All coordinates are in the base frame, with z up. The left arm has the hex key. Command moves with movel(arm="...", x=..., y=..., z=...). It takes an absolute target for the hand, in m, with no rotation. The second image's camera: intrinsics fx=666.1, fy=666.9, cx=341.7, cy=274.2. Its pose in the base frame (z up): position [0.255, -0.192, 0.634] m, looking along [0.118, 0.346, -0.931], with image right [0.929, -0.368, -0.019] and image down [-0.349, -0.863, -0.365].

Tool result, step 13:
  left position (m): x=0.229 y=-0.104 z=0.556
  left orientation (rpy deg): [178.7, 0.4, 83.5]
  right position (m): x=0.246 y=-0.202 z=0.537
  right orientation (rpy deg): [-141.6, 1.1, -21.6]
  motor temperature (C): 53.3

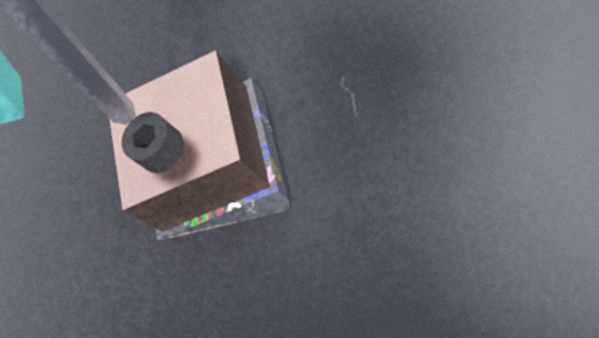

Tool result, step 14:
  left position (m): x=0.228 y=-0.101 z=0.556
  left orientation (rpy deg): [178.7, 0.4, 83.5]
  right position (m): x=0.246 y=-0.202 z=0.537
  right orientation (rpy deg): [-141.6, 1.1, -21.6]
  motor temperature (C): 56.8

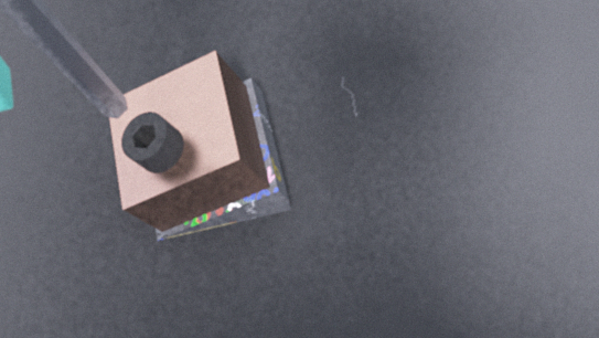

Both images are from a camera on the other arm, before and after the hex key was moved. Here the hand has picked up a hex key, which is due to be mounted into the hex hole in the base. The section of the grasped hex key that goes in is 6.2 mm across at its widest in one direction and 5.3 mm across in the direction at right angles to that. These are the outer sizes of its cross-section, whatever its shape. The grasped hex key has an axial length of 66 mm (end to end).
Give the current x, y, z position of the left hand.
x=0.228 y=-0.101 z=0.556
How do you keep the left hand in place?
movel(arm="left", x=0.228, y=-0.101, z=0.556)
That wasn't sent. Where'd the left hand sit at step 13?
x=0.229 y=-0.104 z=0.556
